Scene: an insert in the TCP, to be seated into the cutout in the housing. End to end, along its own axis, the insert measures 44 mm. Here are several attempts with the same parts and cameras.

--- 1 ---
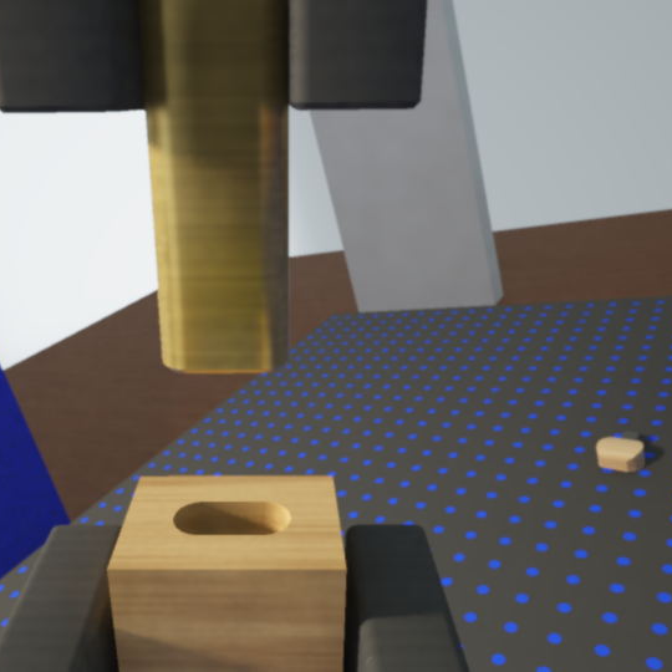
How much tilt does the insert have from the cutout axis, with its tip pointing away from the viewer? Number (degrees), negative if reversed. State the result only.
0

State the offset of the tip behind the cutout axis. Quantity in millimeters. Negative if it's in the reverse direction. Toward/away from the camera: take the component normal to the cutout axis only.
0.0

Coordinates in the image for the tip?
[226, 363]

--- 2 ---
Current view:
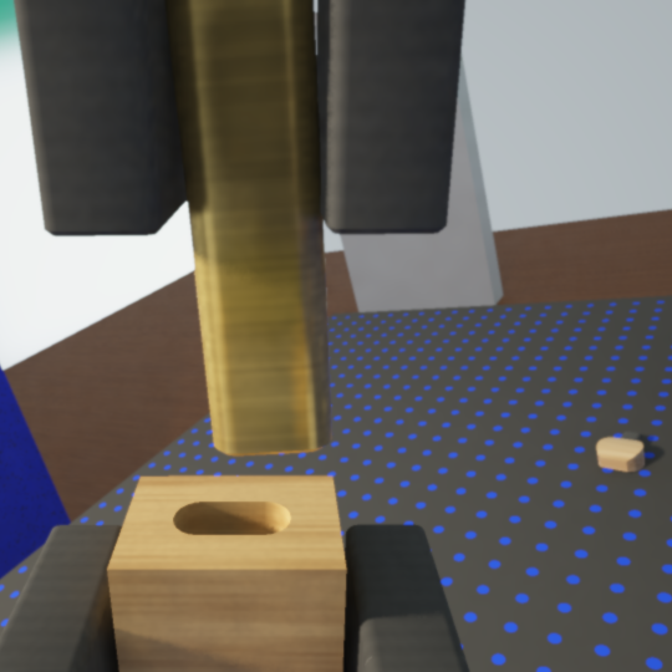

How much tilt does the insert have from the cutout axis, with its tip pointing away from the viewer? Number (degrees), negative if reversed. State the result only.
-1

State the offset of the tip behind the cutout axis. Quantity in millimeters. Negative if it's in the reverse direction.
+0.4

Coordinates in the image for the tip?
[273, 443]

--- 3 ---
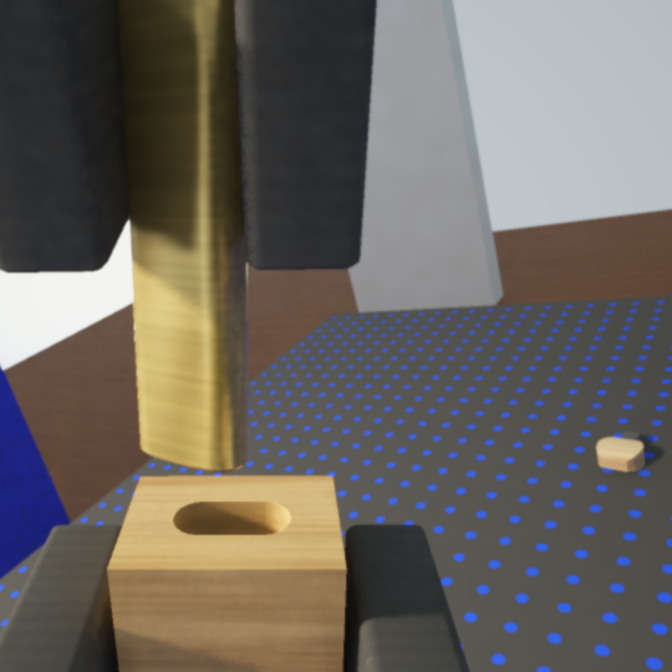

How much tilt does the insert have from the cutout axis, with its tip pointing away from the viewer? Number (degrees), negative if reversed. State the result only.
-6

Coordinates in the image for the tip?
[194, 455]

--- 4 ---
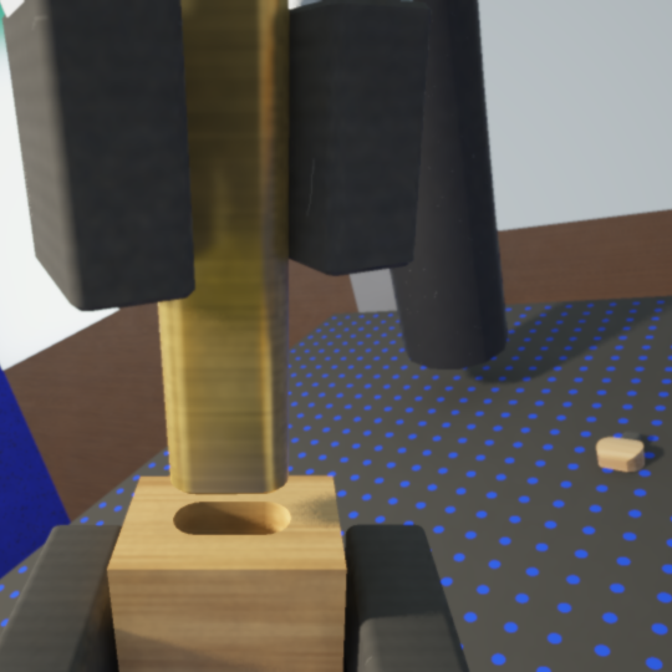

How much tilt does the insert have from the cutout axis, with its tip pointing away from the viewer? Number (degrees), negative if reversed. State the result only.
0

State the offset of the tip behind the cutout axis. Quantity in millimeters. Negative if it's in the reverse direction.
0.0

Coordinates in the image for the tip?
[229, 482]

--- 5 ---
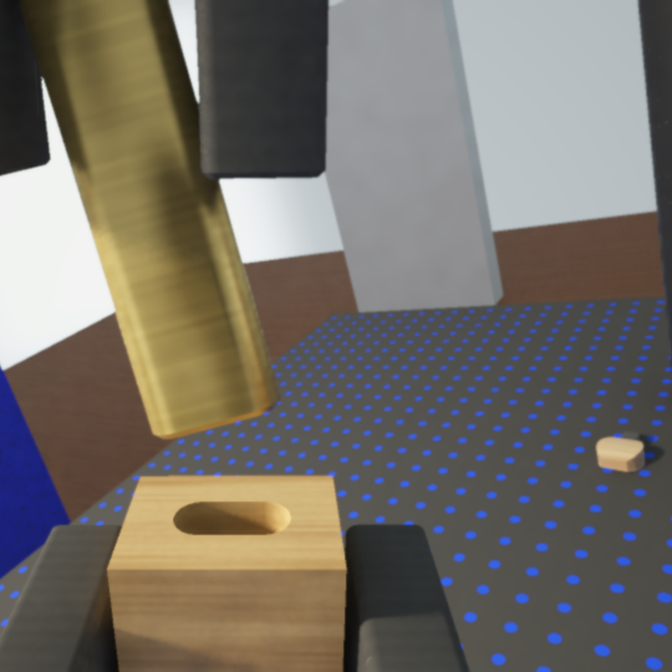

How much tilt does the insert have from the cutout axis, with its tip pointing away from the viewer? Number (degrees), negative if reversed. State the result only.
-14

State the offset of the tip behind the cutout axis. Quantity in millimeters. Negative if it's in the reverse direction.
-4.6

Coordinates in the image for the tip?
[218, 420]
